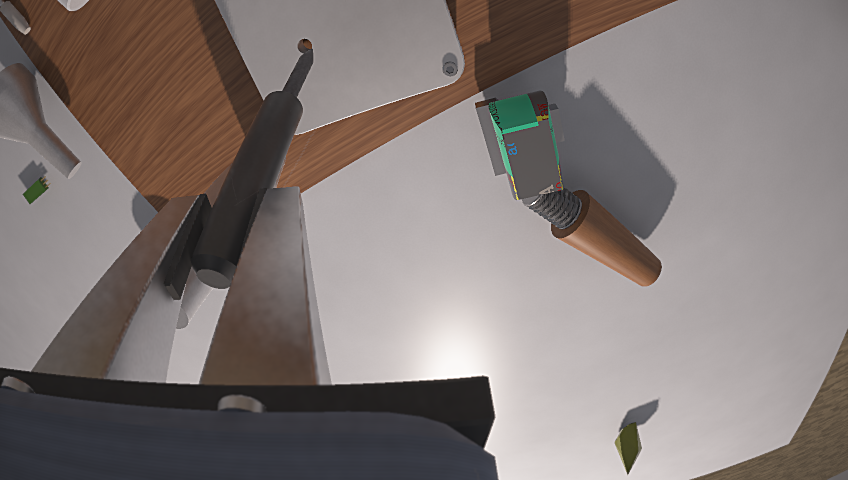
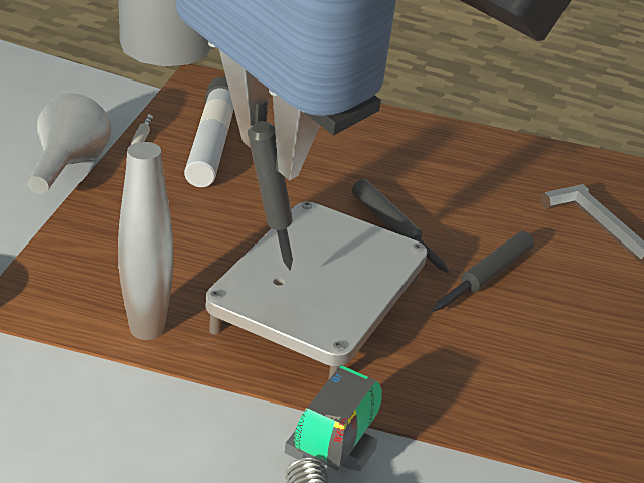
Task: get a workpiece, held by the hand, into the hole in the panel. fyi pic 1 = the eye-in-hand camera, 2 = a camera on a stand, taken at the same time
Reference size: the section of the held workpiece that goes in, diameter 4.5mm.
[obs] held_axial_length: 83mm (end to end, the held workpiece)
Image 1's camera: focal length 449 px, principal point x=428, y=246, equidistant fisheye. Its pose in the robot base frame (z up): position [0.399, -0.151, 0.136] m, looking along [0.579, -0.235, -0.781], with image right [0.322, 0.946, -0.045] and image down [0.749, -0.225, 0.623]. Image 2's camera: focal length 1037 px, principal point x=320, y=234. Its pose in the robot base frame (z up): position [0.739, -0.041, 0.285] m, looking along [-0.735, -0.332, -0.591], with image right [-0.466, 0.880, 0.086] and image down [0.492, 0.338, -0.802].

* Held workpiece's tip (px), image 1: x=312, y=49
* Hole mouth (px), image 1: x=304, y=46
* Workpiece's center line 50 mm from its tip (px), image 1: x=260, y=156
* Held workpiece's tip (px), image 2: x=289, y=269
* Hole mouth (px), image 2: x=278, y=281
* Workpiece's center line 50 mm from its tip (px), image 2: x=273, y=188
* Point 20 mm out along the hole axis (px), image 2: x=281, y=246
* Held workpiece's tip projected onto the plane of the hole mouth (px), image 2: x=288, y=286
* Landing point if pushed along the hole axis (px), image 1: x=320, y=42
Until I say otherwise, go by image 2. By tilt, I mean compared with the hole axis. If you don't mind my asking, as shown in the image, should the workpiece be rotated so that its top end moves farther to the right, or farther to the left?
Its top end should move 11° farther to the right.
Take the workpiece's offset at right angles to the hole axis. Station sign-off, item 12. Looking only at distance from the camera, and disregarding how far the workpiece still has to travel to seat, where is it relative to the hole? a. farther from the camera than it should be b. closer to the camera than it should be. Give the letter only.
b
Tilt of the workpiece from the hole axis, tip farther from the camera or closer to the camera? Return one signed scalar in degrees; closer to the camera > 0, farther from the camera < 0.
-10
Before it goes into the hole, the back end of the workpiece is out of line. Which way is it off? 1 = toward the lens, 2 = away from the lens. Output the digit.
1
